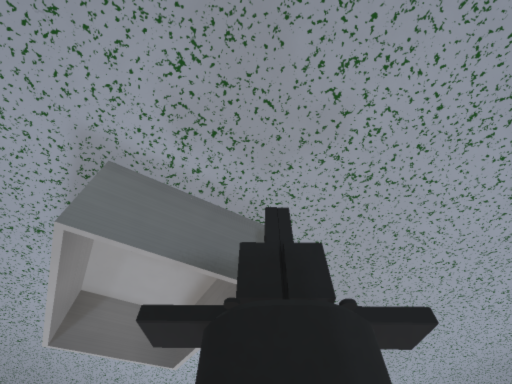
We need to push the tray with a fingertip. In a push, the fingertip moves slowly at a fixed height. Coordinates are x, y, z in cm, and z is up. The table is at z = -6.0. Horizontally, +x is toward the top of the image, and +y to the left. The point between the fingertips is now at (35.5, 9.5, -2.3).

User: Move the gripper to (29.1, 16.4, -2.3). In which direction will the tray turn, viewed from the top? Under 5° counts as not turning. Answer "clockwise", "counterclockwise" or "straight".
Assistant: straight

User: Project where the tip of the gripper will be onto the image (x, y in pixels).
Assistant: (169, 288)

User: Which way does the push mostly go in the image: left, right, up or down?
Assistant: left

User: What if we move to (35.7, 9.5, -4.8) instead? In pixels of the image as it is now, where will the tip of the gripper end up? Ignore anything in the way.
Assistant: (273, 190)
